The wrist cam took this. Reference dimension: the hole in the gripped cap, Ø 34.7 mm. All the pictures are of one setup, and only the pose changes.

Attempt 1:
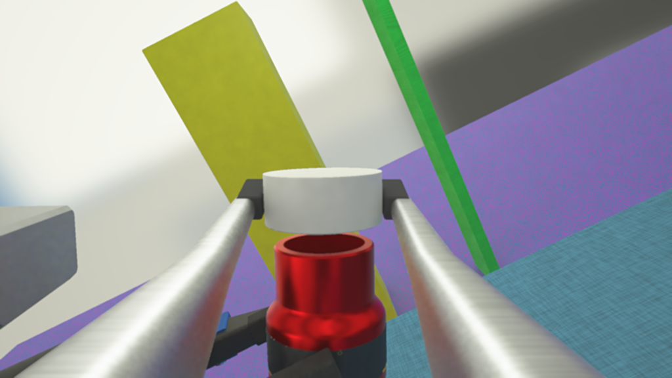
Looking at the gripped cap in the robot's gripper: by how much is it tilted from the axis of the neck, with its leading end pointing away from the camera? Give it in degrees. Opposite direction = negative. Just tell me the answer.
0
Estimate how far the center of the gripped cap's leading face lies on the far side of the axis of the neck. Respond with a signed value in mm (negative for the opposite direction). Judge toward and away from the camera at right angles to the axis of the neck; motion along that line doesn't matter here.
0
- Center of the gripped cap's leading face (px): (324, 221)

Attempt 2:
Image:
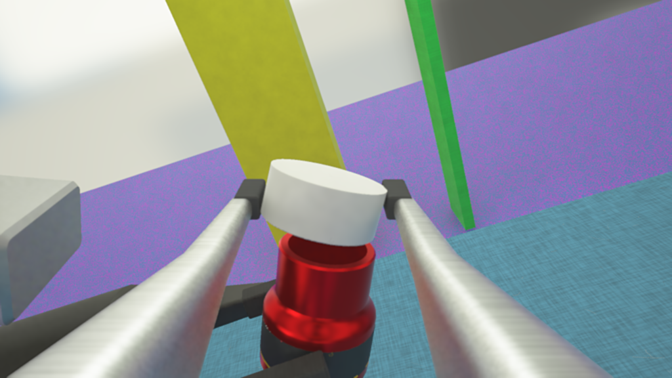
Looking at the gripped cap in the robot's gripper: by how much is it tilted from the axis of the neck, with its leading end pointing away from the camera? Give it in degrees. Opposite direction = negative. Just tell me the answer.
-6
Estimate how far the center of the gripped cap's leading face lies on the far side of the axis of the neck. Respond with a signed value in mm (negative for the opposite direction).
0
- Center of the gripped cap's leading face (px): (317, 222)

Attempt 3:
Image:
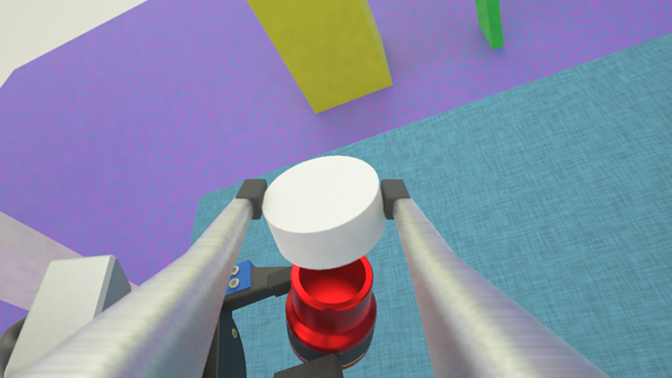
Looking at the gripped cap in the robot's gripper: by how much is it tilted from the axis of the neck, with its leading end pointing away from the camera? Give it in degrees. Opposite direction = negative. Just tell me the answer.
-5
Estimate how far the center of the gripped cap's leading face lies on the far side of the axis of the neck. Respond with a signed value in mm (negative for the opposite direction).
-2
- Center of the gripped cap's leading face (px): (330, 226)

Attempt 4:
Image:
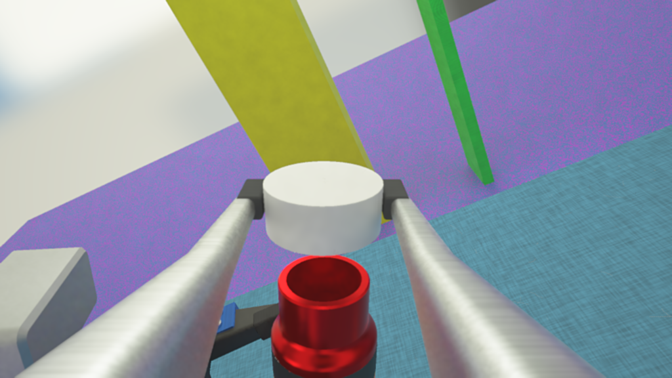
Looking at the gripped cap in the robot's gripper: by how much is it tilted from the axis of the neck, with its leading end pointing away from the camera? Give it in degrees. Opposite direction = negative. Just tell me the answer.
0
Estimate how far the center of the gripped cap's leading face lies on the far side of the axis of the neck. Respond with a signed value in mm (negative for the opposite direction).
0
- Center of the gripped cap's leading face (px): (323, 225)

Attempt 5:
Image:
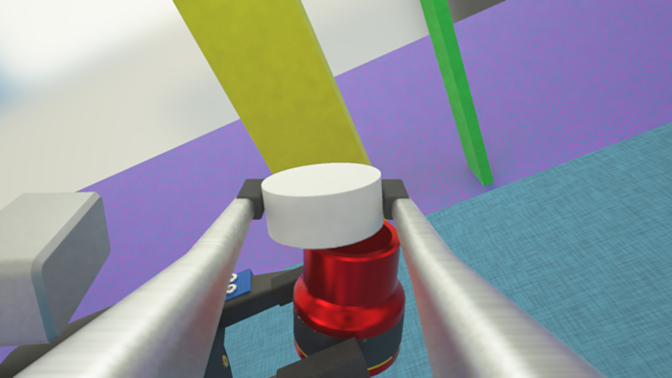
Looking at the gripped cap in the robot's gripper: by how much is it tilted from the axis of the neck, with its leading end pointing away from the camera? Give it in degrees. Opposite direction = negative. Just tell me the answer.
-6
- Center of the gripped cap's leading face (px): (325, 224)

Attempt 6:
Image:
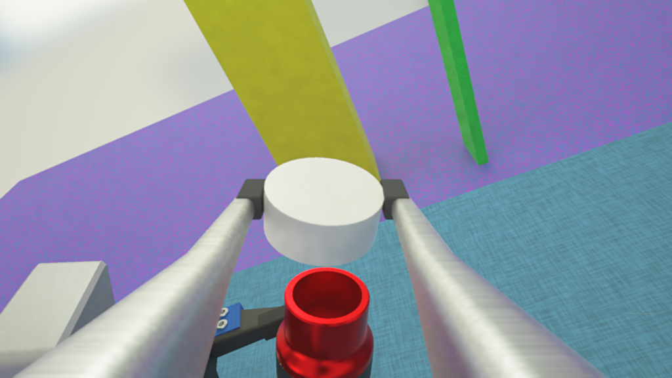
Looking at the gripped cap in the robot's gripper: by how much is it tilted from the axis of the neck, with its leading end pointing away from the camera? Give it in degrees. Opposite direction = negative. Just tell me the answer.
+7
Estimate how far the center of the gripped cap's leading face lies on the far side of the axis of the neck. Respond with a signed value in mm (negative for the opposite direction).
-3
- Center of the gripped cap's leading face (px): (320, 226)

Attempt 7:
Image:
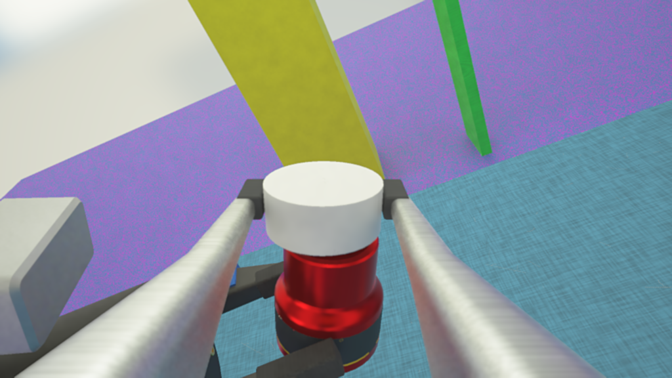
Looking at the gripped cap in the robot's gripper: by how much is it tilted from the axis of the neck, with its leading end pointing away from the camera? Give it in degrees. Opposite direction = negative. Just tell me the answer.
-4
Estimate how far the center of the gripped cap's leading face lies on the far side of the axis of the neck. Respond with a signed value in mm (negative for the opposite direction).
0
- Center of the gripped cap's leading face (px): (323, 225)

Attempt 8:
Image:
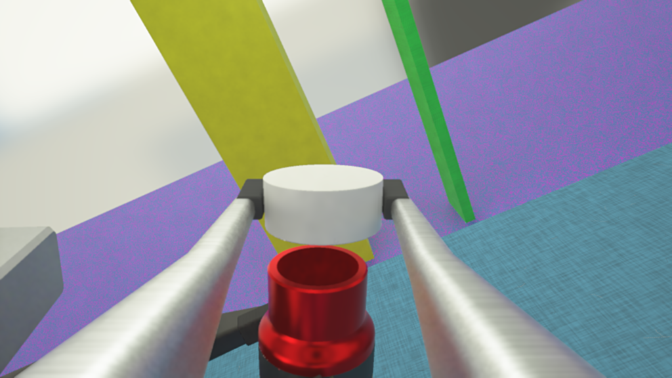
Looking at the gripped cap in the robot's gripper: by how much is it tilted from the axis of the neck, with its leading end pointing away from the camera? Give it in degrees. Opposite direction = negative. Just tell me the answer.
-3
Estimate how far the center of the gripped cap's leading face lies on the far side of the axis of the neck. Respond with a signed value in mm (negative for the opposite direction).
+5
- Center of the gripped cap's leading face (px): (323, 223)
